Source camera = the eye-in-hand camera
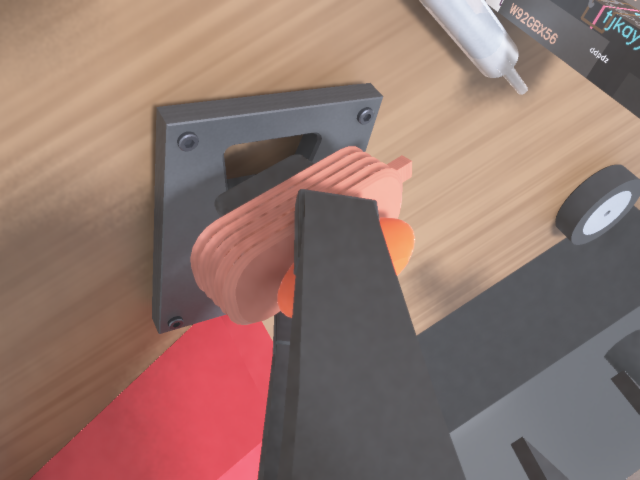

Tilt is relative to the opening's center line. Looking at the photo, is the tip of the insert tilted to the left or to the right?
To the left.

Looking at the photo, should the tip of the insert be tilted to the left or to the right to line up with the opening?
To the right.

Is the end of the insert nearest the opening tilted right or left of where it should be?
left

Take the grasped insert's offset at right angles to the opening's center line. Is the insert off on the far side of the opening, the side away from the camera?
No

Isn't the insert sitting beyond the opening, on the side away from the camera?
No

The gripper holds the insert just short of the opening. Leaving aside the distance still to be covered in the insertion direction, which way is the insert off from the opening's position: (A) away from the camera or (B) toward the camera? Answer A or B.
B

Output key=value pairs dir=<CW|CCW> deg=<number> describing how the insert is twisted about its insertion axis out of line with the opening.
dir=CCW deg=12.7

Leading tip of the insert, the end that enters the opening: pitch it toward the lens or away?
Toward the lens

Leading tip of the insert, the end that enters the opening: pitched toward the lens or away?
Away

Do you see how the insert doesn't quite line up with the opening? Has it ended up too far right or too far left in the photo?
It's ended up too far left.

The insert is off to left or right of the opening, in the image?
Left

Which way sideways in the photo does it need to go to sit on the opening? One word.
right
